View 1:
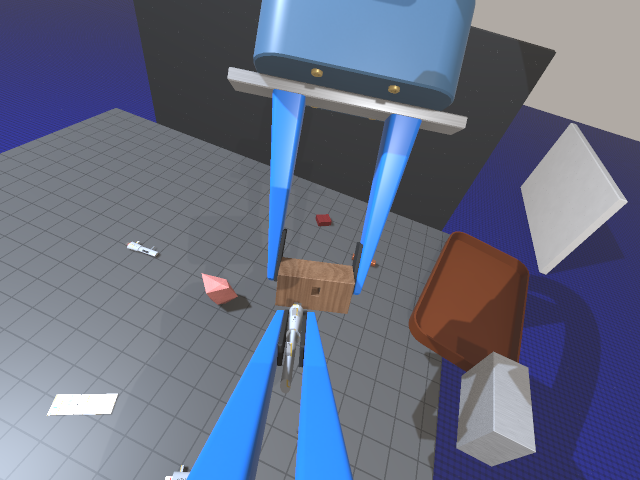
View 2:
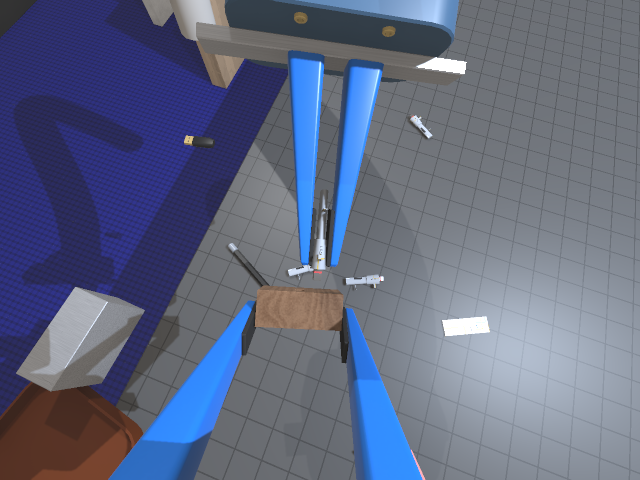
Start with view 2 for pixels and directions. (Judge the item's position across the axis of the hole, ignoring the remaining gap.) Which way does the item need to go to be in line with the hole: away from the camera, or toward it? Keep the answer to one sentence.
It needs to go toward the camera.

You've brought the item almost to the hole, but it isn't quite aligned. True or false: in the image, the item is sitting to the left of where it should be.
False
